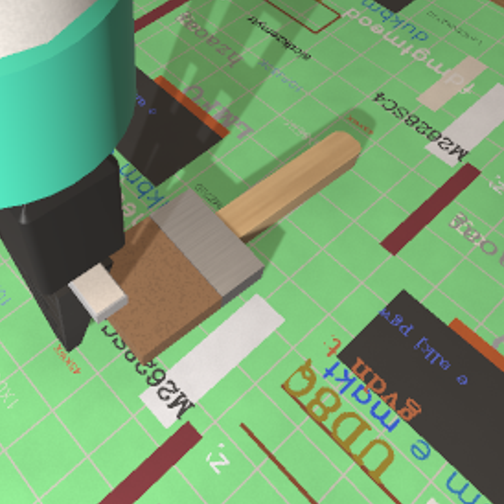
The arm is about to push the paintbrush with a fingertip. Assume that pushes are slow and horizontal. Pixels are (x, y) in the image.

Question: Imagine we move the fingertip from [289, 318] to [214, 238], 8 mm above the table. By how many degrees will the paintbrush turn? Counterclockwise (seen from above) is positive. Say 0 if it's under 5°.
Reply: 0
